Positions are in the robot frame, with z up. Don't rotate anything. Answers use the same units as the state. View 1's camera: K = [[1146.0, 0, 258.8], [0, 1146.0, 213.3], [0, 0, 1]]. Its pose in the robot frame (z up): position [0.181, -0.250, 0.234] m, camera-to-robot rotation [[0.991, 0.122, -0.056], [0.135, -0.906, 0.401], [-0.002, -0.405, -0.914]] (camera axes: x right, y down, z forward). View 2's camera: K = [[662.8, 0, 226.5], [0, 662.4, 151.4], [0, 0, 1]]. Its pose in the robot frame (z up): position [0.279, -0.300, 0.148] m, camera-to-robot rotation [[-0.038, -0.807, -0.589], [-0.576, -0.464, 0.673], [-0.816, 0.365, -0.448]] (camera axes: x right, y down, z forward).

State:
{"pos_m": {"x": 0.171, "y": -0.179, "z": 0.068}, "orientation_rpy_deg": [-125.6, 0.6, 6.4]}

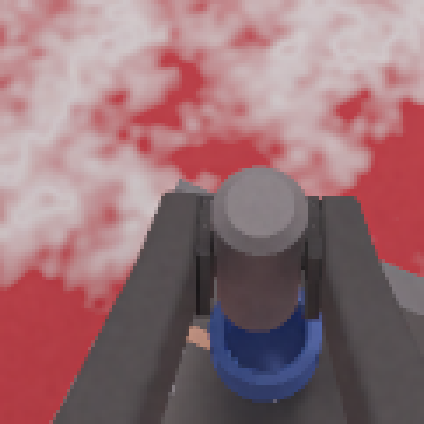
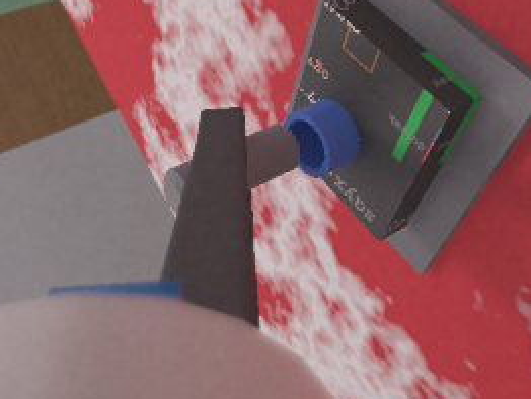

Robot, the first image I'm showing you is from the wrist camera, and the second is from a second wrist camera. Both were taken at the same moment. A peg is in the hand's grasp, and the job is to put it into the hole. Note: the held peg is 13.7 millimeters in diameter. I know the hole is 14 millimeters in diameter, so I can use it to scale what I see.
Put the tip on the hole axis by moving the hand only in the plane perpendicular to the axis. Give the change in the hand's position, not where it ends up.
{"x": 0.002, "y": -0.005, "z": 0.000}

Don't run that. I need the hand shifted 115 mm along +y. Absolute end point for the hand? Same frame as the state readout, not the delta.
{"x": 0.171, "y": -0.064, "z": 0.068}
